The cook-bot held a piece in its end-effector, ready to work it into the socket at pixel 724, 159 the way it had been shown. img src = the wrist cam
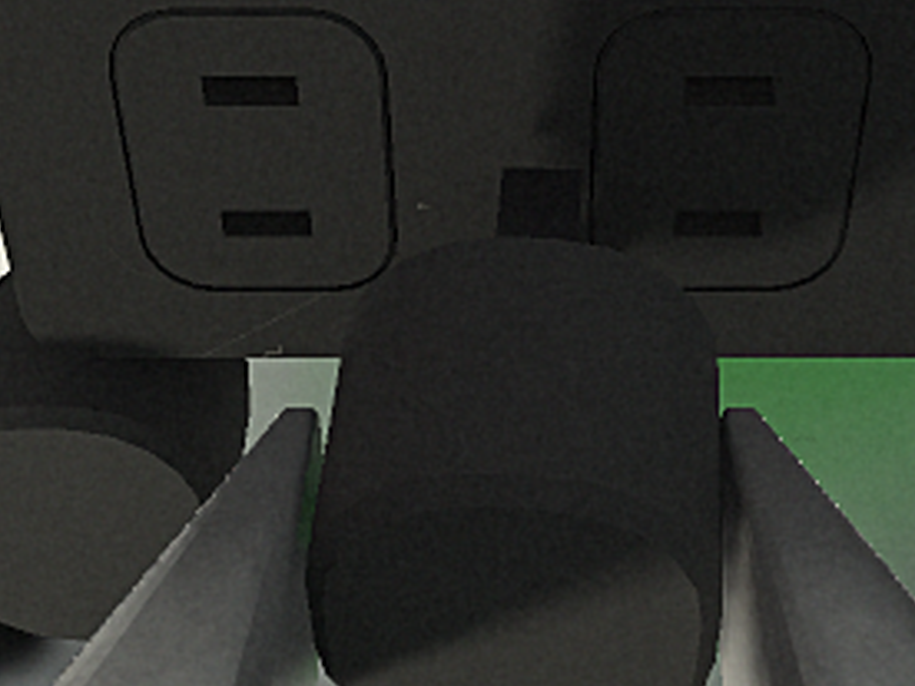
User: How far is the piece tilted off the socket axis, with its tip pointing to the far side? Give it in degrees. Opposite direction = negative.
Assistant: -5.0
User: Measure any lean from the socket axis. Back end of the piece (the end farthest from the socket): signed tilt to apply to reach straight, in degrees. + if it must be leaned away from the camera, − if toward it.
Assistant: -5.0°
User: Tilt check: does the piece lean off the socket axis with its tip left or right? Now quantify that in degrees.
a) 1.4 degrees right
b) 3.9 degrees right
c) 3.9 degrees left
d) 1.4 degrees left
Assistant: b
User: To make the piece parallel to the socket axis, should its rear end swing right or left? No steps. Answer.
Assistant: right
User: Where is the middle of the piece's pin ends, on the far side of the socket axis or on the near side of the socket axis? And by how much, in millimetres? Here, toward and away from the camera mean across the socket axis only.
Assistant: far side, 4.0 mm
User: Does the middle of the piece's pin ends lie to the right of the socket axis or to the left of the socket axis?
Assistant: left
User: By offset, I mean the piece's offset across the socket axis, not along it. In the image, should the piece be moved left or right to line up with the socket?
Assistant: Right
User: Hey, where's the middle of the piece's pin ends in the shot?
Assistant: (542, 233)
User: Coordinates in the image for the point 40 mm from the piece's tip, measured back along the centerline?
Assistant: (512, 628)
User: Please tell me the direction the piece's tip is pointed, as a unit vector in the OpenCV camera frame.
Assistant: [0.06, -0.77, 0.64]
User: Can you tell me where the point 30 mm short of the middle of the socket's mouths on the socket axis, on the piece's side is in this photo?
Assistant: (760, 406)
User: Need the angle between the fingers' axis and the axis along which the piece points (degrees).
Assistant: 6.3 degrees
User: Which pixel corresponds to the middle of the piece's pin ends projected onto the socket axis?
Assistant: (727, 176)
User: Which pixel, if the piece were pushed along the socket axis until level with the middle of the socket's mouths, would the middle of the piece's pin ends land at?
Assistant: (541, 216)
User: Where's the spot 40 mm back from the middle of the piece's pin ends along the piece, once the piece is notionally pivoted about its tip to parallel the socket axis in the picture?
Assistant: (547, 593)
